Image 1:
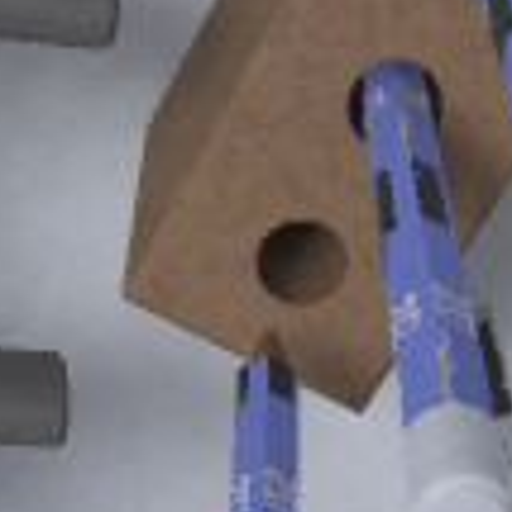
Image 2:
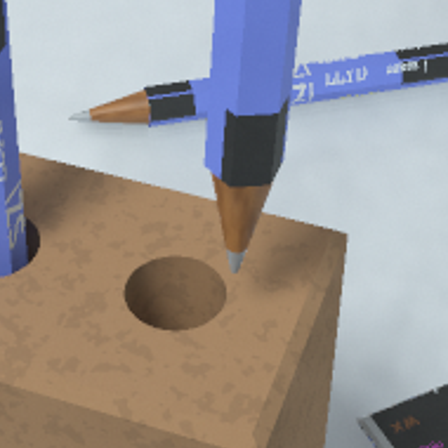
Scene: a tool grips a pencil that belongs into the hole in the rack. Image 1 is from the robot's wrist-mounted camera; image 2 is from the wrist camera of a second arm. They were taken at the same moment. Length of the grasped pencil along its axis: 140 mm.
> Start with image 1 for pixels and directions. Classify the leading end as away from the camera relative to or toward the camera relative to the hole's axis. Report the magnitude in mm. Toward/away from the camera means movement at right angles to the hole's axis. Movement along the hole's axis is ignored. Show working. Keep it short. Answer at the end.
Image 1: leading end at [270, 327], hole at [301, 263]
Image 2: leading end at [234, 270], hole at [175, 292]
Let g be the gap along the axis, d the offset away from image 1's camera, and s the offset to the right in image 1
s ≈ -4.0 mm
In image 1 it looks 7.6 mm out along the axis: 0.38 g + 0.92 d + 0.02 s = 7.6
In image 2 it looks 2.3 mm out along the axis: 0.69 g + 0.13 d + 0.71 s = 2.3
Solving: g = 6.4 mm, d = 5.7 mm
So: away, 5.7 mm
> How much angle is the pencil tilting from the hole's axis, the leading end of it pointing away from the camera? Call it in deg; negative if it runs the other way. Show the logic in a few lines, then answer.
If it were straight, the pencil would be seen about 24° from end-on
It's seen about 26° from end-on
Its back end leans 26 - 24 = 2° away from the camera, so its leading end points toward the camera
So: -2
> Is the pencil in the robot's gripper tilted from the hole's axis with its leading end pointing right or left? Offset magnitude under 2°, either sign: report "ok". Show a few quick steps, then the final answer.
Leading end at [270, 327]
30 mm back along its center line: [266, 447]
If it were straight, that would be at [270, 439]
The difference has a component of 4.0 px left
At about 9.22 px/mm, that's 4.0 / 9.22 = 0.4 mm
Its back end leans asin(0.4 / 30) = 1° that way, so its leading end points right
So: ok
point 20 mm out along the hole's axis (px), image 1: [304, 329]
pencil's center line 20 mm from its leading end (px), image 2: [247, 127]
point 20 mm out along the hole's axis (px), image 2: [176, 155]
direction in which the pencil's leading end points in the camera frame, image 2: [-0.04, 0.78, 0.63]
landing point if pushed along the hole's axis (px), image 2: [232, 312]
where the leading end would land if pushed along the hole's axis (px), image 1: [270, 306]
